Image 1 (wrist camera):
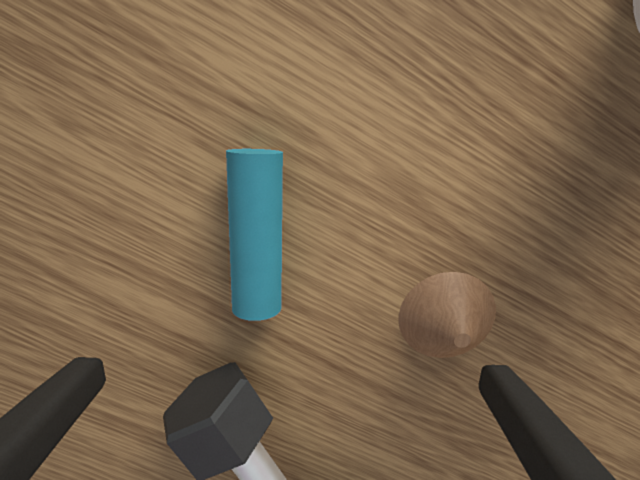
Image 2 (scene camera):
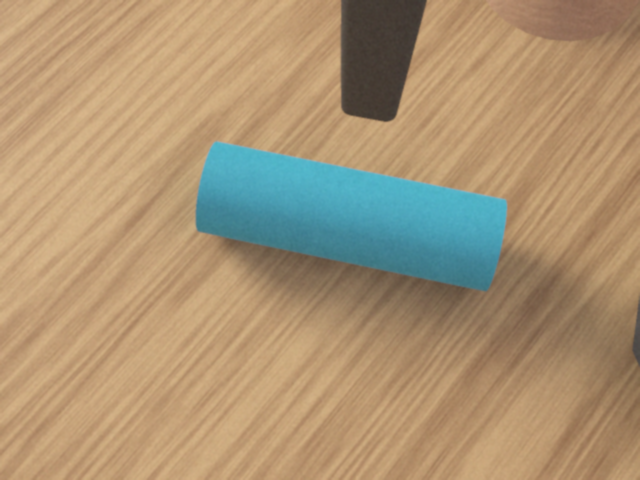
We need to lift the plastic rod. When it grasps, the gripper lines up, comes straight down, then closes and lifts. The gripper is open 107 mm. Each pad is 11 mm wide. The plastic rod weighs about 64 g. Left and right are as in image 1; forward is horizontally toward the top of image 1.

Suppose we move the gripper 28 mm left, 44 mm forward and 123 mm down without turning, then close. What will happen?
It's held firmly, and lifts cleanly.

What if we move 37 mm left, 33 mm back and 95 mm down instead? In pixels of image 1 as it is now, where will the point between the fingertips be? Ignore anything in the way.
(238, 310)

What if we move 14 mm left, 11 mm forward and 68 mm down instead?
(272, 253)
